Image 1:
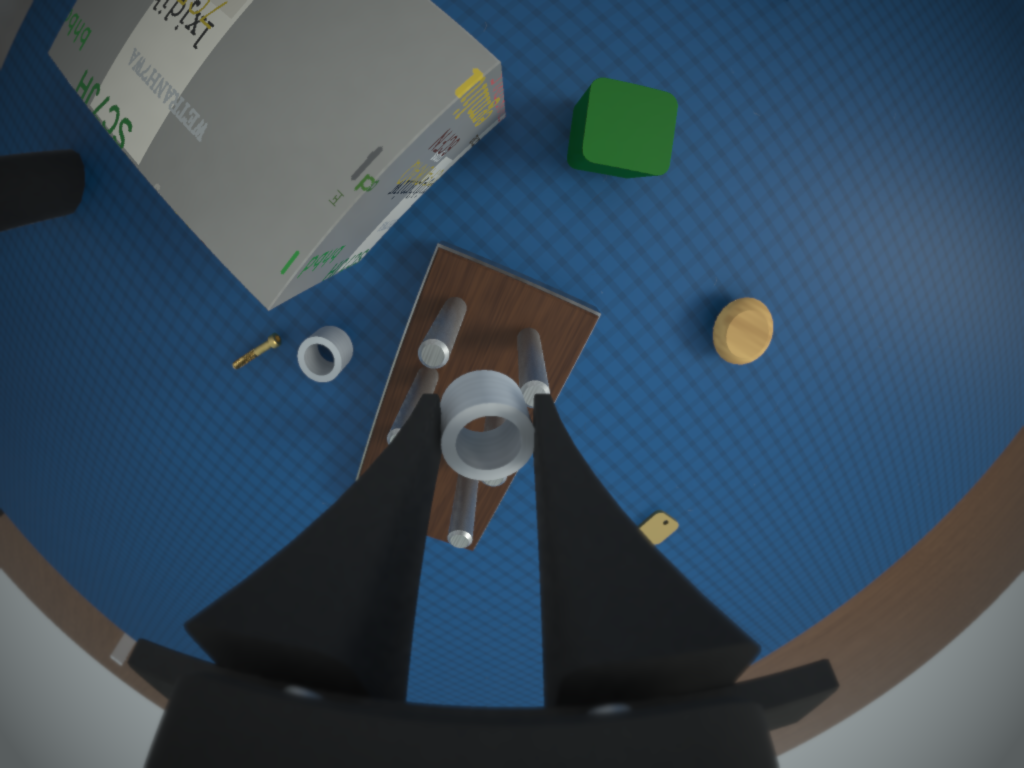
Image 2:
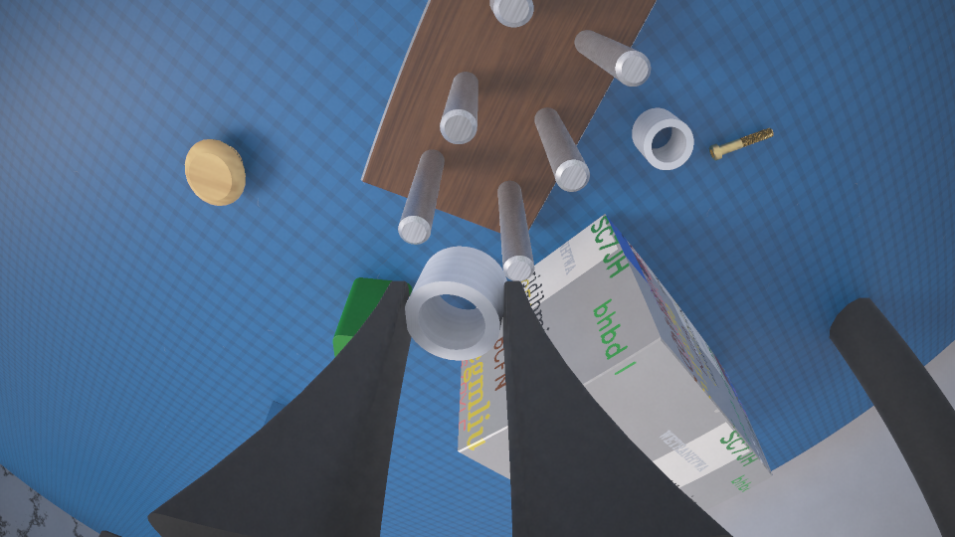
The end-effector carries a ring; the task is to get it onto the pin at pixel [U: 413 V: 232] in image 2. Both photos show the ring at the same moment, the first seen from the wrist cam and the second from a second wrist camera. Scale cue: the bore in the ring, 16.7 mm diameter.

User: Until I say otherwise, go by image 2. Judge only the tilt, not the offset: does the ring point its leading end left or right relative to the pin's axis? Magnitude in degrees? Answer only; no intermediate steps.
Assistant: right, 9°
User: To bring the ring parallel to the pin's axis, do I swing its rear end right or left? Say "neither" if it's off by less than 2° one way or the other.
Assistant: right
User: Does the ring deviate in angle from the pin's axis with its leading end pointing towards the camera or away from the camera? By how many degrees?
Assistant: away, 3°
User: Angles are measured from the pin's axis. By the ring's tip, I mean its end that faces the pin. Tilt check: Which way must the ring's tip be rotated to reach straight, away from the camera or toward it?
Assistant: The tip must be rotated 3° toward the camera.
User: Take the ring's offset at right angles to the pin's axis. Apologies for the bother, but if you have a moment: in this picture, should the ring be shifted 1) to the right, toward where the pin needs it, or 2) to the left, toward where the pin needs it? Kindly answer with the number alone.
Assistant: 2
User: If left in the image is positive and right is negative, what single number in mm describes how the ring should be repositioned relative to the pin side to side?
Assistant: +16 mm
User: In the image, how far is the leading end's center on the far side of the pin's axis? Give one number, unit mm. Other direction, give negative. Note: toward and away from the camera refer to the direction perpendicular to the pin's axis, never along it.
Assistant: 3
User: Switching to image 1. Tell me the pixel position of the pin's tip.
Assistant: (534, 396)
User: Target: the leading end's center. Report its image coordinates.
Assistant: (482, 407)
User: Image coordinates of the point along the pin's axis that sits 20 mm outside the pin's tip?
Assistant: (538, 426)
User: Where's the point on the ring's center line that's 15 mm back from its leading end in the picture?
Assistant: (487, 437)
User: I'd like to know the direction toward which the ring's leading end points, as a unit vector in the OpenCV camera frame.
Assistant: [-0.15, -0.47, 0.87]
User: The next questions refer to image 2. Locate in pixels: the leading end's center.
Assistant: (464, 284)
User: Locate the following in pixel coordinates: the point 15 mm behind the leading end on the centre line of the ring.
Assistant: (453, 316)
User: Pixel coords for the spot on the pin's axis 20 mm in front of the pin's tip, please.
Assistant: (404, 270)
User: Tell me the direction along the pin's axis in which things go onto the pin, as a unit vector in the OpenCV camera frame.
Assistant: [0.00, -0.57, 0.82]
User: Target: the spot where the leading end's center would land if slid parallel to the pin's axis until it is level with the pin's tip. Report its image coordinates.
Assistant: (466, 247)
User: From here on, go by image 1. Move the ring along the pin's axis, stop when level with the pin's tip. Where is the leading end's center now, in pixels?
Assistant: (485, 380)
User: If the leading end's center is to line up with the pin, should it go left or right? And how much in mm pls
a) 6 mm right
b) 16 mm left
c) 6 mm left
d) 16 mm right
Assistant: d
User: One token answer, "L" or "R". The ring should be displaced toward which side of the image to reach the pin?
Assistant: R
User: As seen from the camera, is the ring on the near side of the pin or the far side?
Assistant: near
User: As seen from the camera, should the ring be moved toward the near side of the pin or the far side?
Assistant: far
